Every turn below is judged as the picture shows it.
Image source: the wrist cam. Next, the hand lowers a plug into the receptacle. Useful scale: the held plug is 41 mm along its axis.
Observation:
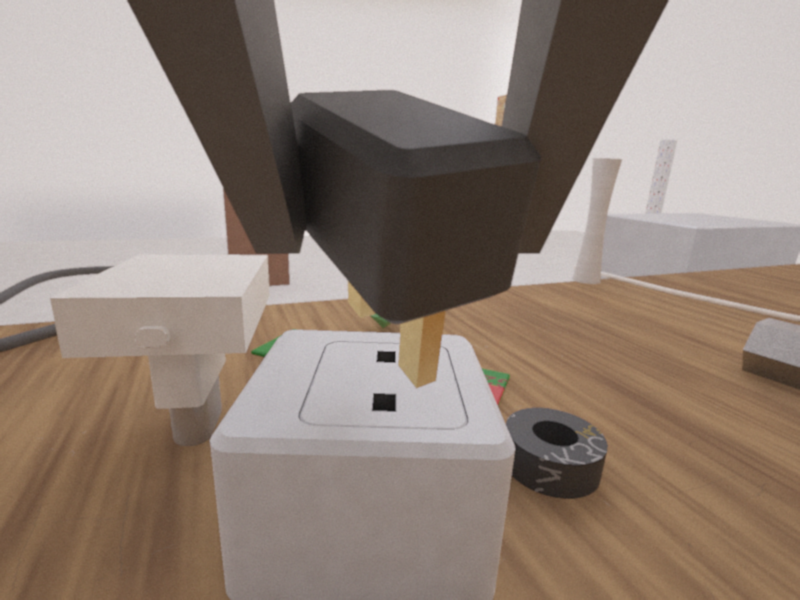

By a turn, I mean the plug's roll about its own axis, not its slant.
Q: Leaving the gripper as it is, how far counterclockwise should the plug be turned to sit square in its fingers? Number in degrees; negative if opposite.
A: -29

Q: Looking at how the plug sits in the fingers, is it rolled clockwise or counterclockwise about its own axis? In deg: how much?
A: 29° counterclockwise
